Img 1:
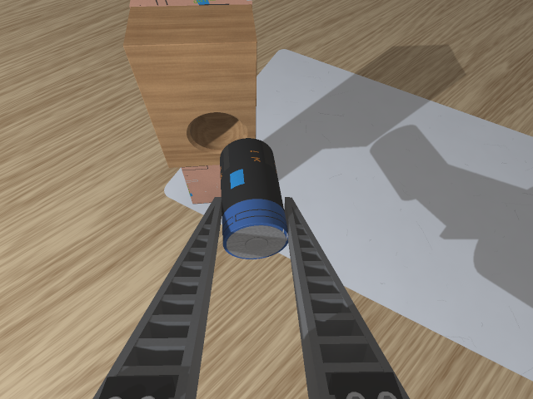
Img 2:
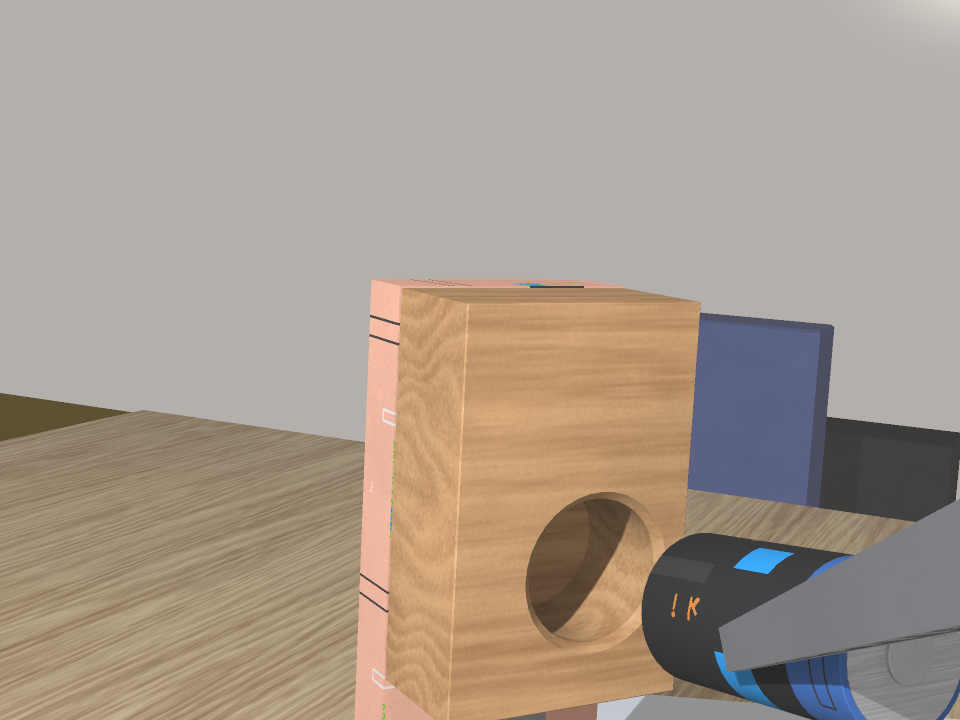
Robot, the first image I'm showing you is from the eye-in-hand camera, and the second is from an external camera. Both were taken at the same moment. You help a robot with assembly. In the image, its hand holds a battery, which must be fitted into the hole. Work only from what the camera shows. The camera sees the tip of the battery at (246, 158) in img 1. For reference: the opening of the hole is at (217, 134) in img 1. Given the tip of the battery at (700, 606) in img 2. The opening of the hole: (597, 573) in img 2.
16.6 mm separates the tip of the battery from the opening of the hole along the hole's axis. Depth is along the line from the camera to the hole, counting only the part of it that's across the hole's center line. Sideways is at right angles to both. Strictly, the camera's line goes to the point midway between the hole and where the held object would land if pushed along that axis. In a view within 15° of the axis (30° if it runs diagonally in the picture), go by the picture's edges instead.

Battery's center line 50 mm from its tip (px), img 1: (254, 225)
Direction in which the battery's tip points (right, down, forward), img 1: [-0.12, -0.77, 0.63]
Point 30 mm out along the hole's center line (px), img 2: (676, 613)
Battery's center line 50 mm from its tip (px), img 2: (864, 644)
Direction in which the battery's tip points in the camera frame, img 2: [-0.49, 0.01, 0.87]
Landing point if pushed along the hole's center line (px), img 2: (657, 585)
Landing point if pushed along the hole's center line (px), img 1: (244, 138)
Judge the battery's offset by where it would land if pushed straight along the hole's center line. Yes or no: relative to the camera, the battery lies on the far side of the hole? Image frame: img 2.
Yes
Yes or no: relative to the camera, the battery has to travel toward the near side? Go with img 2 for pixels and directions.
Yes
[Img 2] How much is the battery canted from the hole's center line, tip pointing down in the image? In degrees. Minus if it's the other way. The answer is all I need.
8
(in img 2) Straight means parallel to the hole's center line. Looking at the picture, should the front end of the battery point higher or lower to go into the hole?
higher
